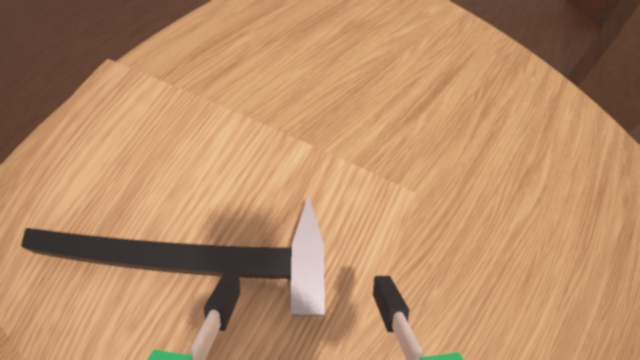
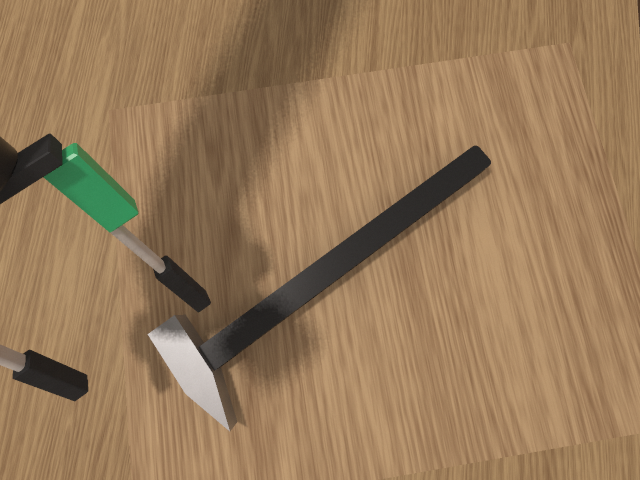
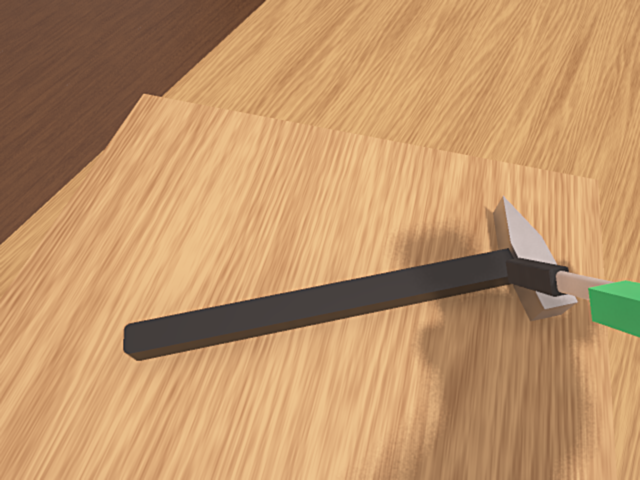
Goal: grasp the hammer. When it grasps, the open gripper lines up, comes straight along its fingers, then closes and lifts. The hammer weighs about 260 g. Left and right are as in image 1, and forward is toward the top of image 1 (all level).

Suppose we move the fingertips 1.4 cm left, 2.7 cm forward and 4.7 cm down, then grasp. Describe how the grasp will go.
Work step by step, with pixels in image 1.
Open fingertips: (235, 256) and (336, 258)
Their height above the table: 1.4 cm
Way in: a finger hits the hammer at (232, 266).
Answer: A finger hits the hammer on the way in.

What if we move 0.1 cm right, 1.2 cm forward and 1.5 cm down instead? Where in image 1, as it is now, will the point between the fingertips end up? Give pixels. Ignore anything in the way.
(308, 269)

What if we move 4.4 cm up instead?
(306, 269)

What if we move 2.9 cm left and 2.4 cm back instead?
(247, 330)
